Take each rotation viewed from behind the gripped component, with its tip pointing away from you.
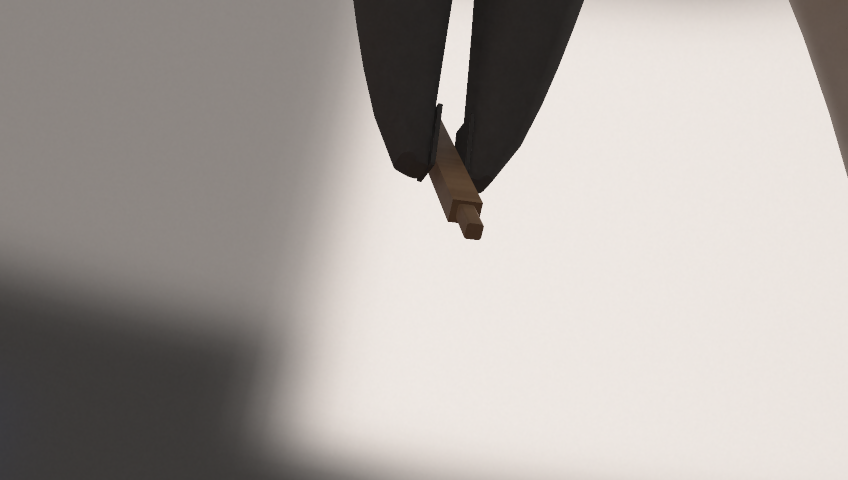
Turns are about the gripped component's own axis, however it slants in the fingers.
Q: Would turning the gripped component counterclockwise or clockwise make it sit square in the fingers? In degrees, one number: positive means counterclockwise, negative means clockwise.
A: +9
